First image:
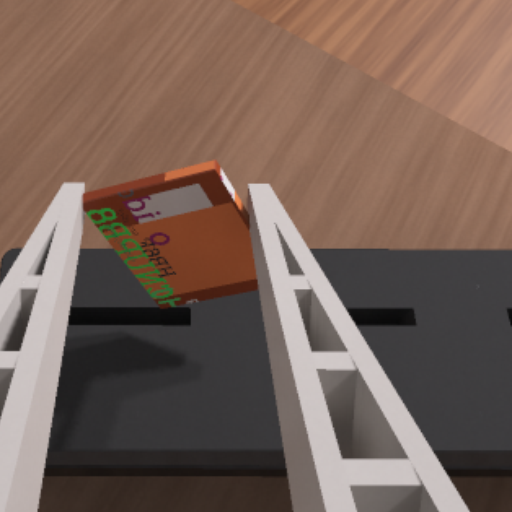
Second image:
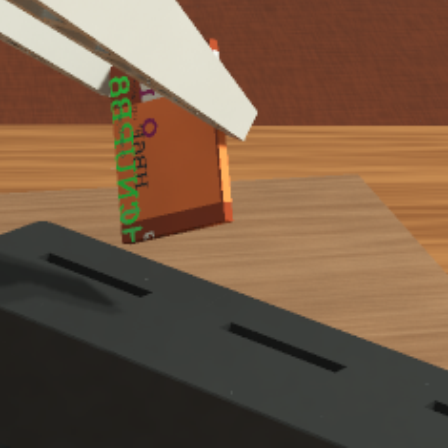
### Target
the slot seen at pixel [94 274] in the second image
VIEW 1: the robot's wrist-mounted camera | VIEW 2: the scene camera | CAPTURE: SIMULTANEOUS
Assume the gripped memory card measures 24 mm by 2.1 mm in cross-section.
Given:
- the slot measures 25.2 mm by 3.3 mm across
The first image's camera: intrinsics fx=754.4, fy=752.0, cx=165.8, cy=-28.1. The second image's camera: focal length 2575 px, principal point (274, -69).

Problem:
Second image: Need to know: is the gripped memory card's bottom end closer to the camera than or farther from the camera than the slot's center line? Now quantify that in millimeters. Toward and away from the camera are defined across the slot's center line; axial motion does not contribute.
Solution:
11.0 mm closer

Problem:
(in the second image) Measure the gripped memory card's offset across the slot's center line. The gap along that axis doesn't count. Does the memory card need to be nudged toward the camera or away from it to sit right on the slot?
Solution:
Away from it

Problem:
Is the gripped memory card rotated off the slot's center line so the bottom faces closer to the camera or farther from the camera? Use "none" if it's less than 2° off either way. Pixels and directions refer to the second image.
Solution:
Closer

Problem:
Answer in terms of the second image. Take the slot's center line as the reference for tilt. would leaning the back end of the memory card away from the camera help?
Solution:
no

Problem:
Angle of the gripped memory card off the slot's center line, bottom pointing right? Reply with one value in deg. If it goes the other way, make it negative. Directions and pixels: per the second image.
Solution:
+7
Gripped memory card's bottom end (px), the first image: (222, 292)
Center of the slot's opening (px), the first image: (124, 316)
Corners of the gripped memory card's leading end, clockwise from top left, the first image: (162, 298), (285, 274), (286, 285), (161, 309)
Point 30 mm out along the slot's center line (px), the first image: (117, 269)
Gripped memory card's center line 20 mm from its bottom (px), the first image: (176, 226)
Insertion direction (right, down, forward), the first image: [0.00, 0.61, 0.79]
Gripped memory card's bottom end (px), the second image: (176, 233)
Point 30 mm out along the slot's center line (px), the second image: (99, 115)
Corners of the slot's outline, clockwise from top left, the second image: (36, 257), (49, 252), (152, 292), (140, 297)
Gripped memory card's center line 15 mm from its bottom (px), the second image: (169, 148)
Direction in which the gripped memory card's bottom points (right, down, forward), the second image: [0.09, 0.96, -0.26]
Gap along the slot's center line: 12.8 mm
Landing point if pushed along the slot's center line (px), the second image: (173, 302)
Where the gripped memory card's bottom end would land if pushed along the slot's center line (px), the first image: (218, 310)
